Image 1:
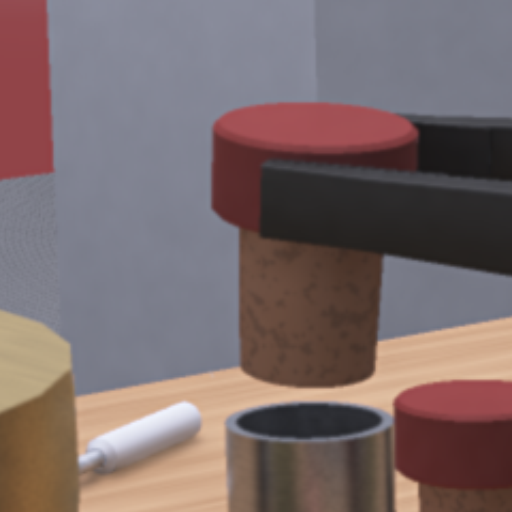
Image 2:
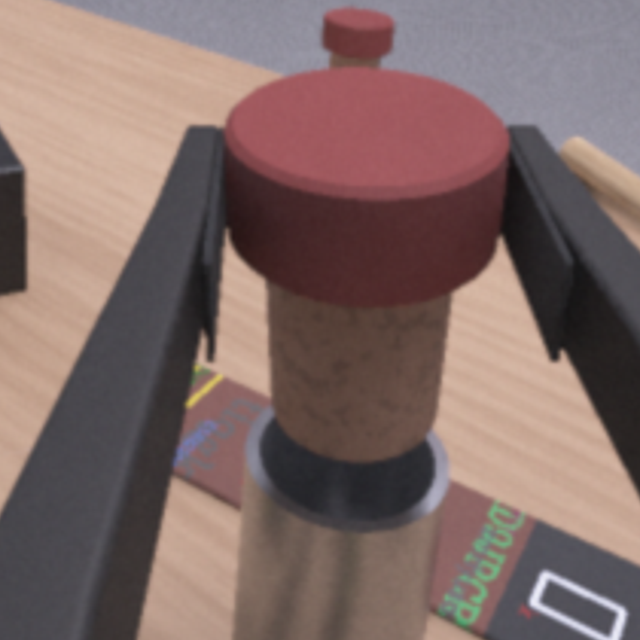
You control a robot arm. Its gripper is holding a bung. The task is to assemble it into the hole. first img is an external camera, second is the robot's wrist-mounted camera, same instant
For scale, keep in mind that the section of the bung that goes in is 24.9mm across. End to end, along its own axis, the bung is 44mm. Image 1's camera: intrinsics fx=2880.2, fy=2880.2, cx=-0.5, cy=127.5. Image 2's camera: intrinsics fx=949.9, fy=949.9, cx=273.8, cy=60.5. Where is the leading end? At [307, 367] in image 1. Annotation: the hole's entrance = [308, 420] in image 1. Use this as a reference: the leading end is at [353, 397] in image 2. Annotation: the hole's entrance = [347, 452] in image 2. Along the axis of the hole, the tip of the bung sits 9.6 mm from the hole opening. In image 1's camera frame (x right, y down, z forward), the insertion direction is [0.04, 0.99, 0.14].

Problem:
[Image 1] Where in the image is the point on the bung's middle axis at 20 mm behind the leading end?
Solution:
[310, 256]

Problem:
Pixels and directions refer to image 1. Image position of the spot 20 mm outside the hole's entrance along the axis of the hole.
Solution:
[305, 308]

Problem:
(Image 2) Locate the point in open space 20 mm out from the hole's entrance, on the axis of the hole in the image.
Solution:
[360, 333]

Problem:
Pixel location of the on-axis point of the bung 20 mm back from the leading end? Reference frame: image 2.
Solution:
[358, 279]

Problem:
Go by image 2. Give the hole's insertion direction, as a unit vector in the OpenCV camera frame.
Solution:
[-0.07, 0.95, 0.31]

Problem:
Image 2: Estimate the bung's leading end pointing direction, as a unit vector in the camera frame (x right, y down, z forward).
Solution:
[0.00, 0.92, 0.38]

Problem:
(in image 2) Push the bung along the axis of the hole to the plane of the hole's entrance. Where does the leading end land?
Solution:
[347, 452]

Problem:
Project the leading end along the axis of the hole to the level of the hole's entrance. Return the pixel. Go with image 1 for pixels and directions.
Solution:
[308, 420]

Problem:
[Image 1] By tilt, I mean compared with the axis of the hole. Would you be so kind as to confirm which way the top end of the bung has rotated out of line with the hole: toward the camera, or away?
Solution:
Toward

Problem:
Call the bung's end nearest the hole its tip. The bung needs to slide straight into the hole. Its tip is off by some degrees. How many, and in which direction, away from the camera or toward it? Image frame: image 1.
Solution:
5 degrees, away from the camera.

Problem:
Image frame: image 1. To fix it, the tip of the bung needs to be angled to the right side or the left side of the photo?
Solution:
It needs to be angled to the right side.

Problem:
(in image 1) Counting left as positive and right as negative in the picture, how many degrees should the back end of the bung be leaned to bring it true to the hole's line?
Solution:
3°

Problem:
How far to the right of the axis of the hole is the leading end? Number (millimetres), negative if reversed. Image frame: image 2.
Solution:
0.0
